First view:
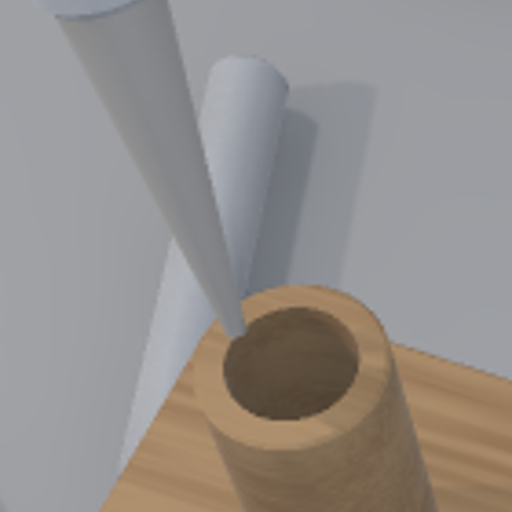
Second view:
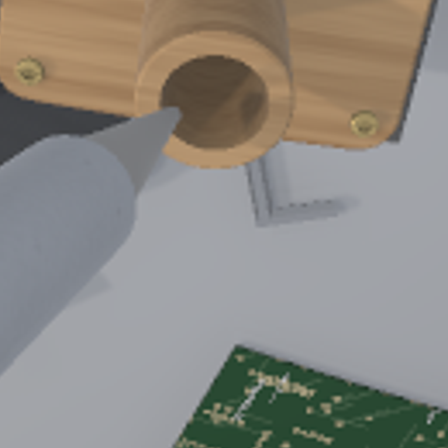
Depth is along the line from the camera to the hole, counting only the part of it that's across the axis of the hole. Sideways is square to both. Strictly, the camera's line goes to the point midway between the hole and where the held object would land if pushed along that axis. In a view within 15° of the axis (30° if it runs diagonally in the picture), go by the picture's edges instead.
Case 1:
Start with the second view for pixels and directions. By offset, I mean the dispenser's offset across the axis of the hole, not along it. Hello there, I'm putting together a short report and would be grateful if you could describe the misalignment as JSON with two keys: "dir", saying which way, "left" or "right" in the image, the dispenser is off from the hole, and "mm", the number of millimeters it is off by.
{"dir": "left", "mm": 4.8}
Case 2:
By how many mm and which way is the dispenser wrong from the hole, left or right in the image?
4.8 mm left
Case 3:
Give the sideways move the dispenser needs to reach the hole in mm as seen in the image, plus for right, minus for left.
+4.8 mm
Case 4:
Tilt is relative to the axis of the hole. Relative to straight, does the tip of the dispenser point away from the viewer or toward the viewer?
away
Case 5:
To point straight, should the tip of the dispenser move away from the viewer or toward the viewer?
toward
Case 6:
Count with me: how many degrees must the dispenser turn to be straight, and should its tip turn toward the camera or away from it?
18 degrees, toward the camera.
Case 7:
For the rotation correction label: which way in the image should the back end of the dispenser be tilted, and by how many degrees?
Right, 13°
